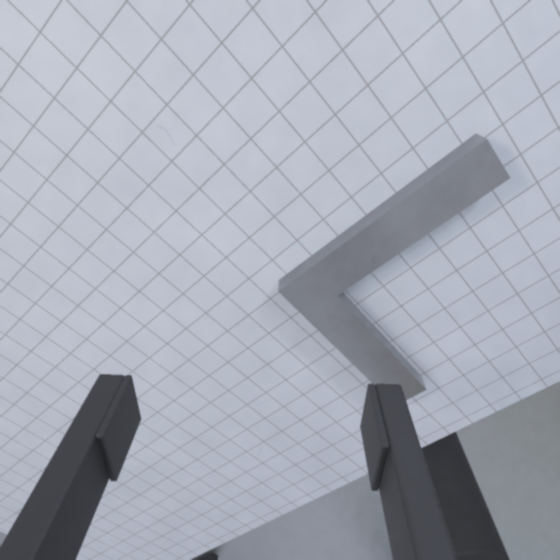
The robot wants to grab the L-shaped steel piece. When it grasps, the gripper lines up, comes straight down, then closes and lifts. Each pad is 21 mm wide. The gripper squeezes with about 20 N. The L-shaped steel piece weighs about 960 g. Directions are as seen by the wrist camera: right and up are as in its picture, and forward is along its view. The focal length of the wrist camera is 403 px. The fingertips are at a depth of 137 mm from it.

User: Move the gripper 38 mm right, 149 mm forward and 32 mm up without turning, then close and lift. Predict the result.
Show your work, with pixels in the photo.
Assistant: Open fingertips: [264, 291] and [373, 294]
Their height above the table: 7 mm
Way in: clear.
The fingers overlap it by 9 mm from their tips.
Width at the pads: 53 mm
Once gripped, the pads press on it about 20° from head-on.
Weight: about 960 g
Center of mass: [375, 288], 41 mm horizontally from the middle of where it's gripped
The pads can hold that.
Answer: It's held firmly, and lifts cleanly.

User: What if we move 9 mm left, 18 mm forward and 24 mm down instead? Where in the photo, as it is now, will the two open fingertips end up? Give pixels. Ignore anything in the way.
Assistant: [130, 446] and [330, 453]

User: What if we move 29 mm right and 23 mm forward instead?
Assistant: [231, 380] and [426, 387]

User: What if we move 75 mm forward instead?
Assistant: [187, 355] and [334, 360]

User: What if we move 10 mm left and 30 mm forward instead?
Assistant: [140, 376] and [325, 382]

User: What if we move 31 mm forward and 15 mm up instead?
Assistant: [163, 338] and [347, 345]

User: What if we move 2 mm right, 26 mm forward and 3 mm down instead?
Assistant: [164, 387] and [354, 393]

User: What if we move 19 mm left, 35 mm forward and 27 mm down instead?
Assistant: [121, 435] and [301, 442]

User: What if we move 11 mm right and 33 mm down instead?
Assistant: [170, 493] and [396, 502]
